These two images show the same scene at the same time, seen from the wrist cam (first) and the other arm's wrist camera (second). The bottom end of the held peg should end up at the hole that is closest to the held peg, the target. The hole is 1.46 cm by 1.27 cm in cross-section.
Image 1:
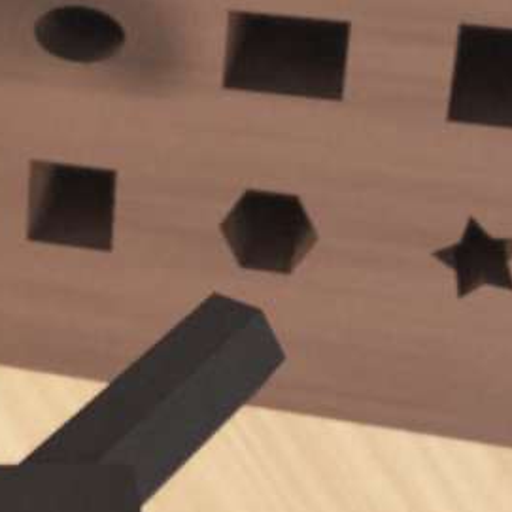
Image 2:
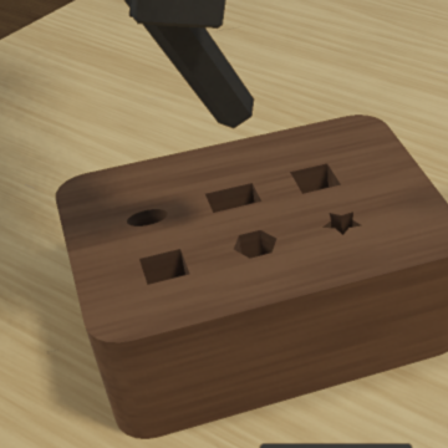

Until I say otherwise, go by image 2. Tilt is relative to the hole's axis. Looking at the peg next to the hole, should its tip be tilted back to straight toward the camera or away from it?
Its tip should be tilted back toward the camera.
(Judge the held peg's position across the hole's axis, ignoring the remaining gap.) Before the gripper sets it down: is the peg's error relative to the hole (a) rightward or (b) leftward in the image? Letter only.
b
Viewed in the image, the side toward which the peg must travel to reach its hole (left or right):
Right
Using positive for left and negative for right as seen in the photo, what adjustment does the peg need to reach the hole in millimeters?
-0.7 mm
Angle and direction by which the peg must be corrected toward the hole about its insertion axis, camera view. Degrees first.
2° clockwise
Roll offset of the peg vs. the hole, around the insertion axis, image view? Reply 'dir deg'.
ccw 2
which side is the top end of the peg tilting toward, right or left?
left
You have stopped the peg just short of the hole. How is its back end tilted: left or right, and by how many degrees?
Left, 22°
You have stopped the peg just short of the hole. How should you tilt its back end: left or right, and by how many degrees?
Right, 22°
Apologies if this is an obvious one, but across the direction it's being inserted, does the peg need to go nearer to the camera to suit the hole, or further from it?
nearer
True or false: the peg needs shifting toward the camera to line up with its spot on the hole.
True
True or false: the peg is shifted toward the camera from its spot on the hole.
False
